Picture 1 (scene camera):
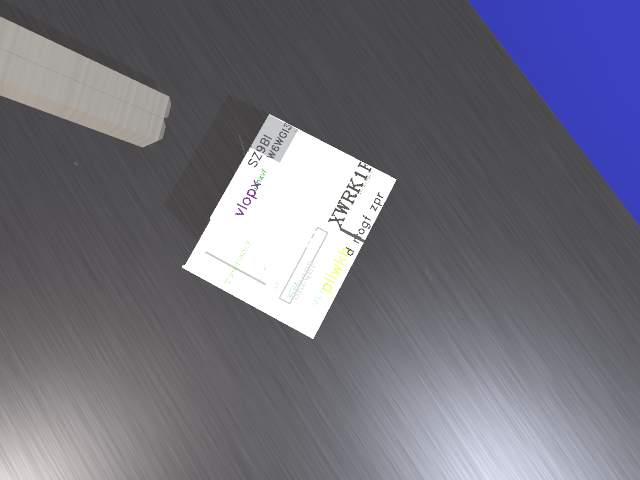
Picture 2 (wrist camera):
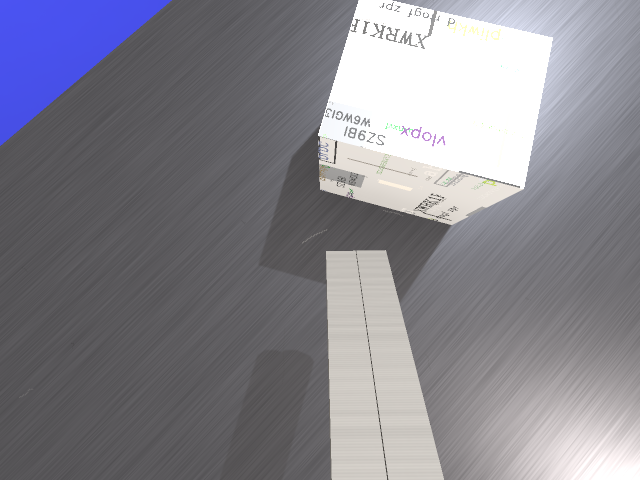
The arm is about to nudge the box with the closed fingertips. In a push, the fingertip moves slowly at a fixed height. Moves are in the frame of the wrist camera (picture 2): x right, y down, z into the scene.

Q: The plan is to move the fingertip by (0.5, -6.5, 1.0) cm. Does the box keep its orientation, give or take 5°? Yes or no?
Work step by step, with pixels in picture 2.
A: The push goes from (353, 269) to (363, 88).
In picture 2, it goes mostly up.
The center of mass is at (413, 128). Projected to the push's height, it's at (432, 95).
The push's line passes left of the center of mass.
Pushing up, left of the center of mass, turns it clockwise.
Answer: No

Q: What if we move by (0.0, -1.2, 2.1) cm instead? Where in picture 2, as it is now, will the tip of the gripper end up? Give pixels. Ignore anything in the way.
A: (348, 234)

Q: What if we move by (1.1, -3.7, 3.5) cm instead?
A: (369, 179)

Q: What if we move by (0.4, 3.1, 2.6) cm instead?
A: (357, 338)

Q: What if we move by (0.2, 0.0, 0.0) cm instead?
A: (360, 269)

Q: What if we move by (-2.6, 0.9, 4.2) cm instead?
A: (289, 279)

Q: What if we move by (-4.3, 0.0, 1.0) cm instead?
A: (232, 266)

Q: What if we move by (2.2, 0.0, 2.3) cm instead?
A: (401, 265)
